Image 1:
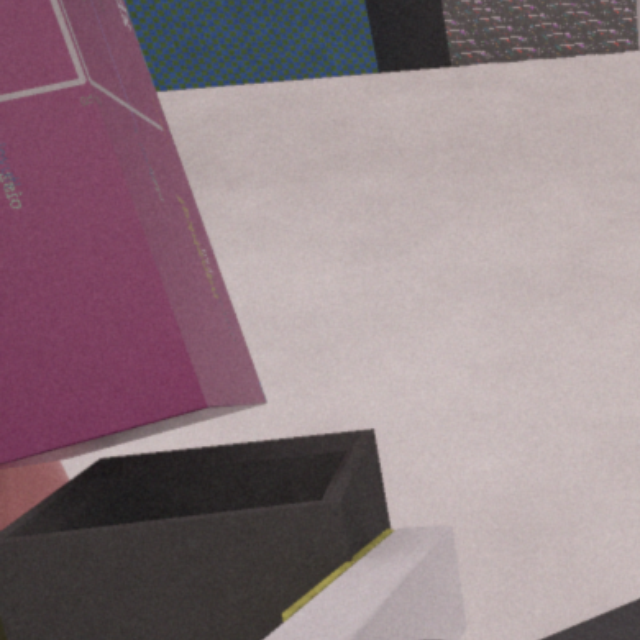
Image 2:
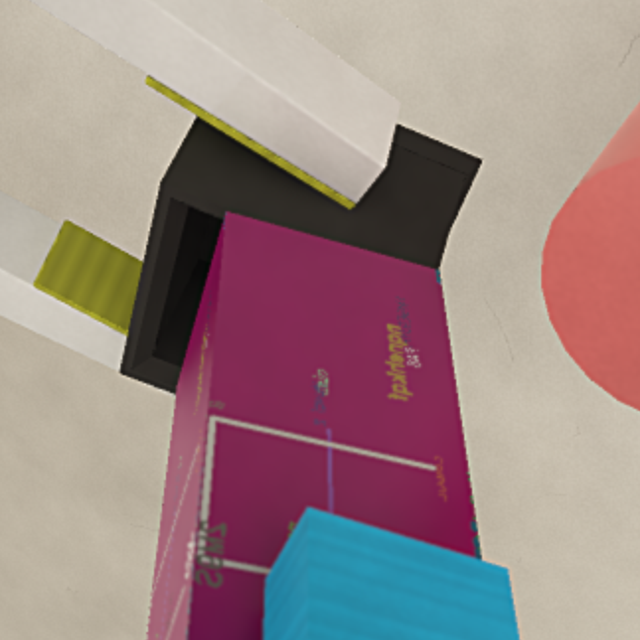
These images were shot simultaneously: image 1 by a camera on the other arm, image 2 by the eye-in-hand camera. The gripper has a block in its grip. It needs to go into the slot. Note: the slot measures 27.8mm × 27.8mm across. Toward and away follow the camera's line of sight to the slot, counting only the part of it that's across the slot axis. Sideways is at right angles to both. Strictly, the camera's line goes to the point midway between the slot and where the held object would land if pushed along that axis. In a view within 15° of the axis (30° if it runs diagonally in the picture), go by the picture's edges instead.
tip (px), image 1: x=131, y=435
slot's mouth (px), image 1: x=208, y=477
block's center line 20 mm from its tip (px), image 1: x=71, y=277
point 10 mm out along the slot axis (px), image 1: x=191, y=398
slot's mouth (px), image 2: x=265, y=335
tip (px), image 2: x=304, y=328
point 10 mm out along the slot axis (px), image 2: x=244, y=387
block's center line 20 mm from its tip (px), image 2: x=304, y=432
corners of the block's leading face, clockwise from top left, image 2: x=226, y=210, x=439, y=269, x=371, y=429, x=177, y=384
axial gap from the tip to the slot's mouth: 0.0053 m
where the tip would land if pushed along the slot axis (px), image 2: x=314, y=301
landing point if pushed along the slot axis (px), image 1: x=141, y=476

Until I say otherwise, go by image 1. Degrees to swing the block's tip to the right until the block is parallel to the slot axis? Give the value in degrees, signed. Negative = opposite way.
-7

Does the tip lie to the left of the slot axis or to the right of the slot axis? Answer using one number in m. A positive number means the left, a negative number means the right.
0.0070

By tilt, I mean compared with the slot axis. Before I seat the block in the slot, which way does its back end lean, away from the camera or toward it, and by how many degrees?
Away from the camera, by 14 degrees.

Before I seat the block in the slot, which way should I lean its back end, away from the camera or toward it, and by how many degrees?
Toward the camera, by 14 degrees.

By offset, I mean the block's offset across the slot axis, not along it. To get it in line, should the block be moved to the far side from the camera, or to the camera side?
To the camera side, 6.8 mm.

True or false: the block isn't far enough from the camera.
False
